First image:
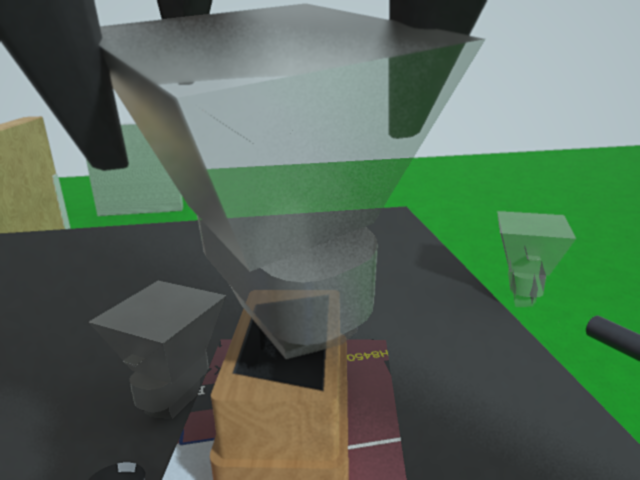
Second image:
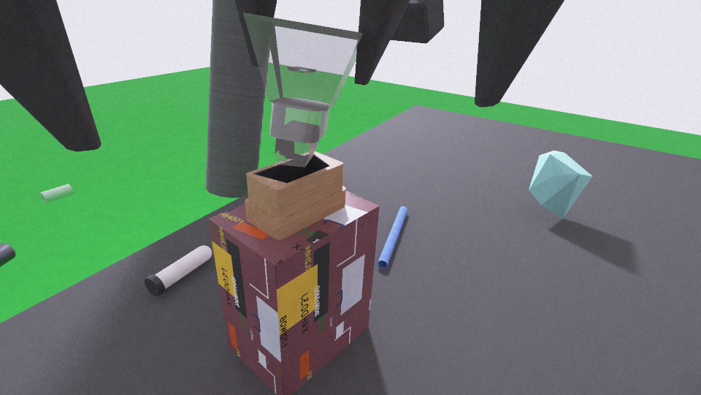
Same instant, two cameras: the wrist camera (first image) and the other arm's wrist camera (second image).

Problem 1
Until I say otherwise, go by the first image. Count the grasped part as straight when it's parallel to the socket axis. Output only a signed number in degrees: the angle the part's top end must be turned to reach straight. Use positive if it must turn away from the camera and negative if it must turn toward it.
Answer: 12

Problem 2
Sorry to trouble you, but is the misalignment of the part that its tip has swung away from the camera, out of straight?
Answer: Yes

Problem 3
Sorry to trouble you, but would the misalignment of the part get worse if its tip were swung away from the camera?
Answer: Yes

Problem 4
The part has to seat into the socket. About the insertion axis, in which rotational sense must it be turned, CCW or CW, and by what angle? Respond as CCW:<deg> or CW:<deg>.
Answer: CW:37
